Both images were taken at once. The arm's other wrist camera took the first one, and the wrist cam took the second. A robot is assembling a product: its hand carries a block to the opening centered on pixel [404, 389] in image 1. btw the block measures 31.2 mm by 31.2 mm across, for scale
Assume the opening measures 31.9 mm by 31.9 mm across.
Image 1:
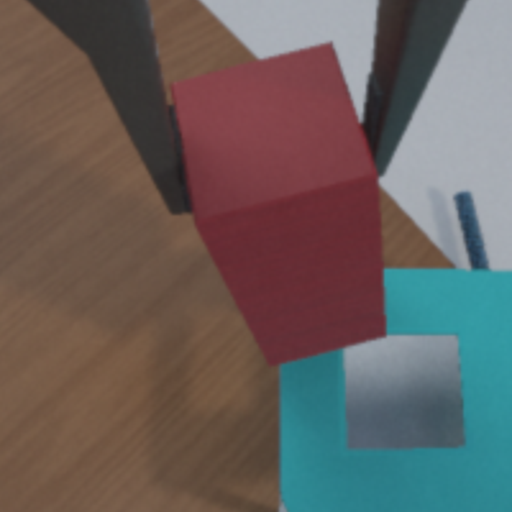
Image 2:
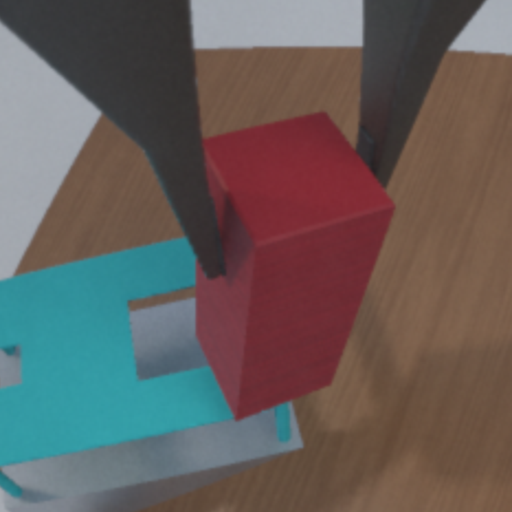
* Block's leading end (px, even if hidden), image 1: (314, 299)
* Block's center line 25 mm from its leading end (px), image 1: (304, 259)
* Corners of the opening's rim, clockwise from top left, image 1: (344, 333), (458, 333), (466, 446), (347, 449)
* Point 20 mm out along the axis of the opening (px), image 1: (417, 368)
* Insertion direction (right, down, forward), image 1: [0.00, 0.39, 0.92]
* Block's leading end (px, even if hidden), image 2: (262, 361)
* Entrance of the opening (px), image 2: (177, 327)
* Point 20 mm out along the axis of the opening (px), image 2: (167, 294)
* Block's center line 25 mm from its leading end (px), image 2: (269, 316)
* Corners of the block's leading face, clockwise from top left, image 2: (198, 337), (285, 307), (327, 384), (237, 420)
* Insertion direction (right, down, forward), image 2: [0.02, 0.52, 0.85]
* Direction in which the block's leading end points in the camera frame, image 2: [-0.12, 0.54, 0.83]
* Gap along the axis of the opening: 8.0 mm
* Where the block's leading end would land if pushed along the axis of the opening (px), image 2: (263, 372)
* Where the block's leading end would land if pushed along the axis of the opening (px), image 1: (313, 309)

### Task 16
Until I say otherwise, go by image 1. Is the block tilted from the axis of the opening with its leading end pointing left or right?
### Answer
Right

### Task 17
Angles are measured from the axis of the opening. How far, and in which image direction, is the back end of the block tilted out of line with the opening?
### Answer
8° to the left

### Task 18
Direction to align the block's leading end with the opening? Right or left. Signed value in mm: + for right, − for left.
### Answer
30.1

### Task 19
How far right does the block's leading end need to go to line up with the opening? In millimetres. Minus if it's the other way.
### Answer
30.1

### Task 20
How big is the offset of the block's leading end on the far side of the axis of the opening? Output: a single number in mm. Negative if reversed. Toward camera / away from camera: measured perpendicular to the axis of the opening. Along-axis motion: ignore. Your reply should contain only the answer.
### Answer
14.3

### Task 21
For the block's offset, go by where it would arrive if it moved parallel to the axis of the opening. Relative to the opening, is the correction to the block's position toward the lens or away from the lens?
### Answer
Toward the lens

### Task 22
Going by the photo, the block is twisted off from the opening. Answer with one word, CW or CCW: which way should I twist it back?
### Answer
CW

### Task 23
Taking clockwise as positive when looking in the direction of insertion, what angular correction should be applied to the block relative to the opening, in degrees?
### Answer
12°

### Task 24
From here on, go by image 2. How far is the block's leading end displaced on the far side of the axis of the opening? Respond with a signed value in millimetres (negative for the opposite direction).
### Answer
-23.5

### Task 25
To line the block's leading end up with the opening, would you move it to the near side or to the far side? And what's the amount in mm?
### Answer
Far side, 23.5 mm
